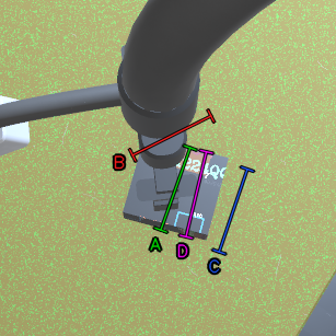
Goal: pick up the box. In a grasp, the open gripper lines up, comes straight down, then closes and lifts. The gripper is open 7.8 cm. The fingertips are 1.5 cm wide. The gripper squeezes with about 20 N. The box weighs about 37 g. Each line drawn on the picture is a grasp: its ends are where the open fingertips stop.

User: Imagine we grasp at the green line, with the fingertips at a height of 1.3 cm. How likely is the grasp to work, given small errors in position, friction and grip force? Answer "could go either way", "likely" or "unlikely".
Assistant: likely
